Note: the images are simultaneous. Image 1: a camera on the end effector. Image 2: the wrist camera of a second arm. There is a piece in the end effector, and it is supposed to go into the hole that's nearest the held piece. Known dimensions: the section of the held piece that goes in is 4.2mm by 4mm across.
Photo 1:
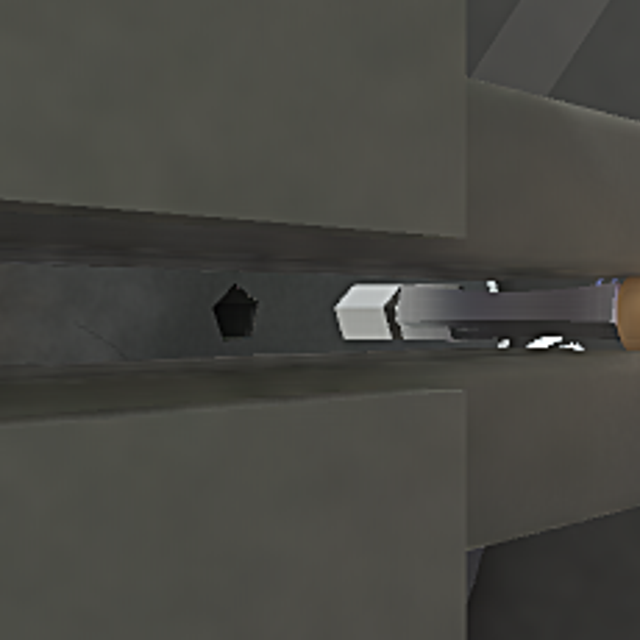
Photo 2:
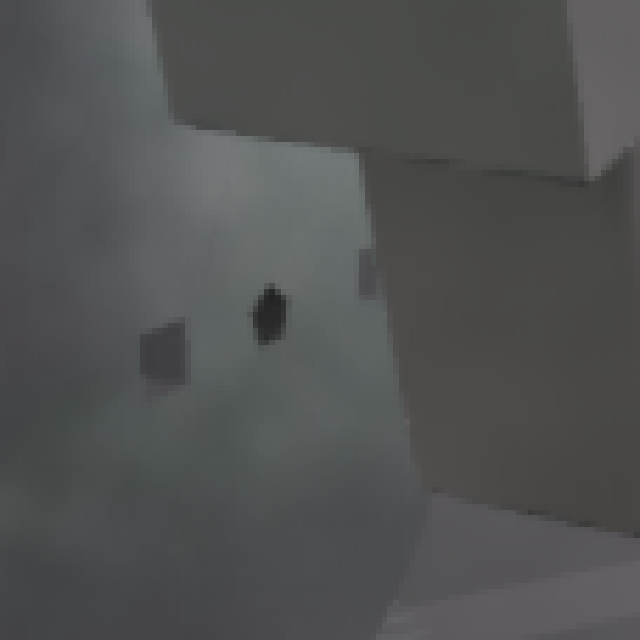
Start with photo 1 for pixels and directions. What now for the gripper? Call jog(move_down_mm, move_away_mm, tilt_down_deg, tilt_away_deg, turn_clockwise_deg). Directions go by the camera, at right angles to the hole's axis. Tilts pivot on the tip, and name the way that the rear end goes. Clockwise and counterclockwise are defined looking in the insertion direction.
jog(0.1, 0.0, 0, 0, 0)
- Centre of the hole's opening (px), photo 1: (236, 315)
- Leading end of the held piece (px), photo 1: (353, 314)
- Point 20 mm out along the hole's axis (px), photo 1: (436, 315)
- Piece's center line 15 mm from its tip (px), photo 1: (515, 314)
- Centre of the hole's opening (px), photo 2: (270, 316)
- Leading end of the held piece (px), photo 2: (405, 341)
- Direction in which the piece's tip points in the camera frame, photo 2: [-0.85, -0.16, 0.50]
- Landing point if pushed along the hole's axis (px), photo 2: (270, 316)
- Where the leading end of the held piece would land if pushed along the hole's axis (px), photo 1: (237, 314)
